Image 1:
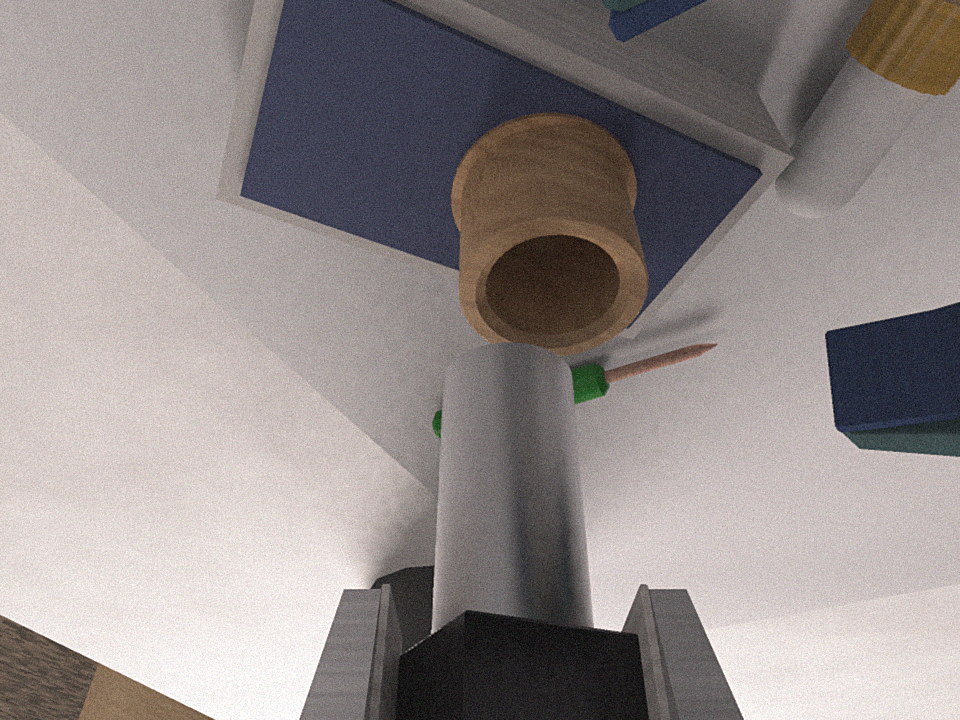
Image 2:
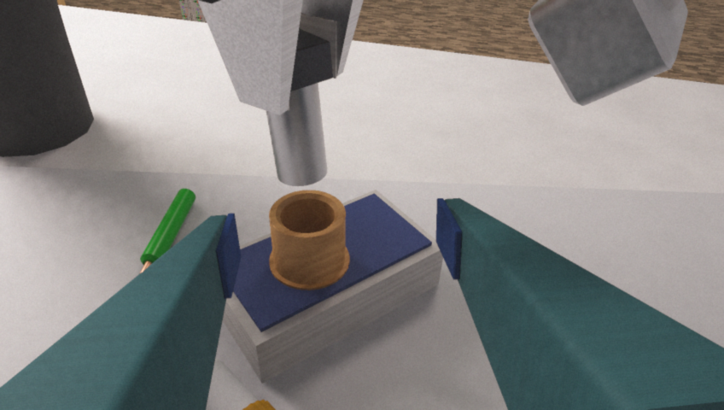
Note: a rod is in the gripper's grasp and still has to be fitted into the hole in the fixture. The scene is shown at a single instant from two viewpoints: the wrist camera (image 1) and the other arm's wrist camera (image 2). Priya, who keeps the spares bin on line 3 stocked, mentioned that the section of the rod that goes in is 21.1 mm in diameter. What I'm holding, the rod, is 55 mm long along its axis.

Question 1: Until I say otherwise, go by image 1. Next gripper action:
Tilt the rod's tail end 6° closer to the camera, pivoting on its tip. Move the rod 8.5 mm right and 6.6 mm closer to the camera. Then slide it straight in.
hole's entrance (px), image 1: (553, 295)
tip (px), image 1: (507, 381)
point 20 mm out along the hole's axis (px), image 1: (562, 386)
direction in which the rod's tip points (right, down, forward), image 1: [0.01, -0.80, 0.59]
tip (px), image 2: (302, 172)
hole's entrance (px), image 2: (307, 212)
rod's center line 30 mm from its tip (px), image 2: (293, 106)
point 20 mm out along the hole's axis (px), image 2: (305, 173)
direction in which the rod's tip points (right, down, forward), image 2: [0.05, 0.81, 0.58]
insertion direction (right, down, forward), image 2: [-0.03, 0.78, 0.62]
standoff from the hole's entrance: 12.8 mm
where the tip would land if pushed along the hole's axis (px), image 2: (303, 196)
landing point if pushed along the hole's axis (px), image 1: (505, 326)
